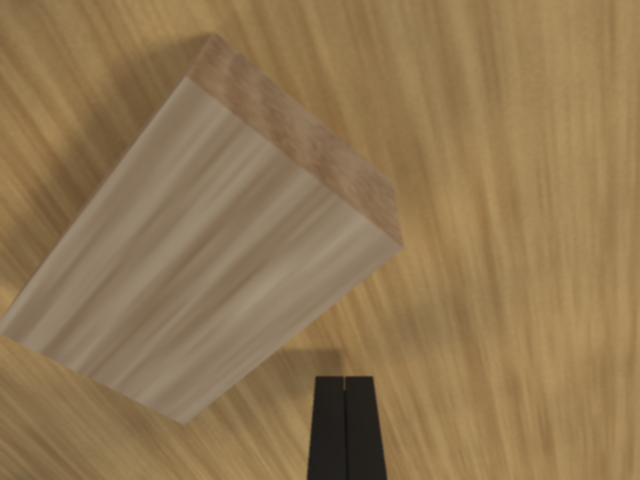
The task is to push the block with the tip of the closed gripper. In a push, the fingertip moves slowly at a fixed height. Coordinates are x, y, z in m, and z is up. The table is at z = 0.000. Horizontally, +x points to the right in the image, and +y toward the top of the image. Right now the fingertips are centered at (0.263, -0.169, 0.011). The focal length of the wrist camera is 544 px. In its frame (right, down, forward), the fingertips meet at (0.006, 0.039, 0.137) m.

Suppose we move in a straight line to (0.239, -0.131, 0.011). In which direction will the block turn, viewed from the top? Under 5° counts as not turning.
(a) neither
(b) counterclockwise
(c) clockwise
a

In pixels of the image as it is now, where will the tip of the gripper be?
(236, 281)

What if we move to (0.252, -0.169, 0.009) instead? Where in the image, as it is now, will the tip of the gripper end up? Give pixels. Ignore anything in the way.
(299, 390)

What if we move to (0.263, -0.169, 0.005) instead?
(343, 376)

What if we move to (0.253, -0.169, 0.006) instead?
(306, 379)

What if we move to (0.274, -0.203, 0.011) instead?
(381, 473)
